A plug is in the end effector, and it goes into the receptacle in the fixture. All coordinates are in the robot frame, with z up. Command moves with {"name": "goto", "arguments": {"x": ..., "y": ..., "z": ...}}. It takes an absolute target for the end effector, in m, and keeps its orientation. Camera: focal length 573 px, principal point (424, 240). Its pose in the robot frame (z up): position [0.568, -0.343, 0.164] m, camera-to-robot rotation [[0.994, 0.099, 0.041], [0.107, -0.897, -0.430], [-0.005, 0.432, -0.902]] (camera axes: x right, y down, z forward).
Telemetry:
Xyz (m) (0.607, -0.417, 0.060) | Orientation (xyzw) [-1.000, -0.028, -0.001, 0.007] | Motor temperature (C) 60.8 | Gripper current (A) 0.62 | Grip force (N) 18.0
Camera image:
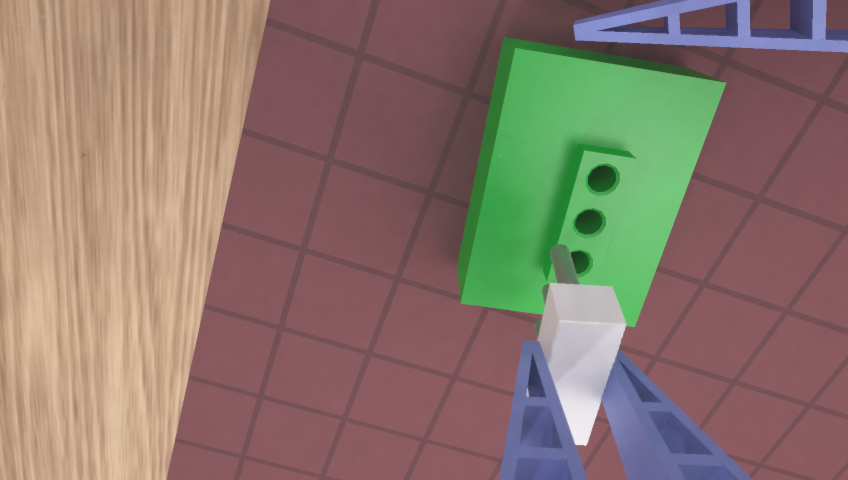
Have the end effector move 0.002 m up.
{"name": "goto", "arguments": {"x": 0.607, "y": -0.417, "z": 0.062}}
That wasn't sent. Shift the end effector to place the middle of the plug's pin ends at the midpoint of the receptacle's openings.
{"name": "goto", "arguments": {"x": 0.615, "y": -0.401, "z": 0.052}}
